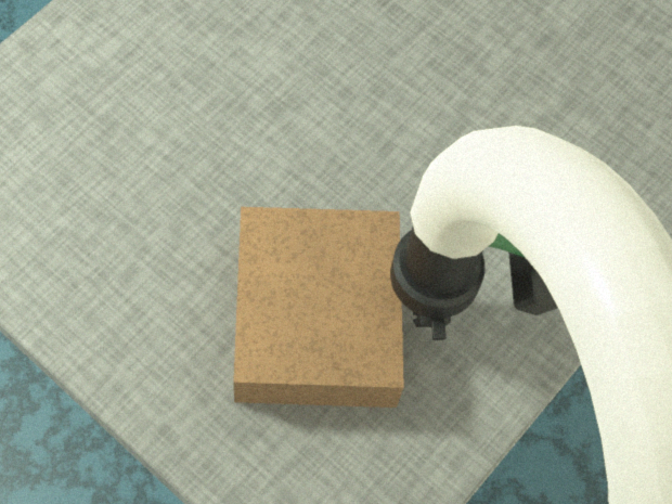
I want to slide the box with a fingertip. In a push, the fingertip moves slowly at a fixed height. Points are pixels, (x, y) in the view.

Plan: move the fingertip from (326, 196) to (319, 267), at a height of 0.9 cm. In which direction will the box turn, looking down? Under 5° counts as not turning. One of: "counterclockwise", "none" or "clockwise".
none
